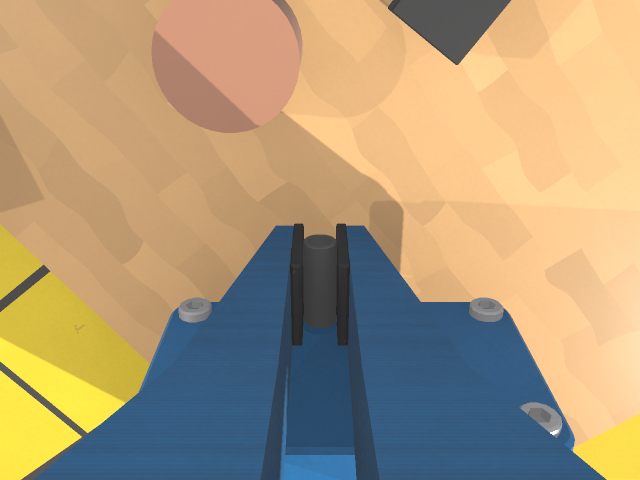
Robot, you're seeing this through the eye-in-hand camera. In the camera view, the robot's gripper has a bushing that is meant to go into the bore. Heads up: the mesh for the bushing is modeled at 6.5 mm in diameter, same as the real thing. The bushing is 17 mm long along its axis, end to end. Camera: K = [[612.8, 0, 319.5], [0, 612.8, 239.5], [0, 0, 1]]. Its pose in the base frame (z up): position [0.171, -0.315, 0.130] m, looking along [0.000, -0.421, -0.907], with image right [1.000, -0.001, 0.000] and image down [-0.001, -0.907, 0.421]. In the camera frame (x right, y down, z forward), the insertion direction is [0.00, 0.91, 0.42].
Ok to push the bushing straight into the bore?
Yes. It's lined up and straight, so guide it straight in.

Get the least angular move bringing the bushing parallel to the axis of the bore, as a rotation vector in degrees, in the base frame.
[0, 0, 0]

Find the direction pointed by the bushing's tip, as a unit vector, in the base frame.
[0.00, -1.00, 0.00]

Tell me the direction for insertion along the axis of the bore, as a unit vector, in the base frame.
[0.00, -1.00, 0.00]
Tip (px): [320, 319]
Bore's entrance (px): [320, 323]
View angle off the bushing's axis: 57.7°
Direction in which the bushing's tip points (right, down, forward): [0.00, 0.91, 0.42]
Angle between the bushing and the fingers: 90.0°
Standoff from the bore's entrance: 1.4 mm
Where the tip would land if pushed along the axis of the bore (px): [320, 325]
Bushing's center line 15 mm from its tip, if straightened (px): [320, 252]
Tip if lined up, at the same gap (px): [320, 318]
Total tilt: 0.1°
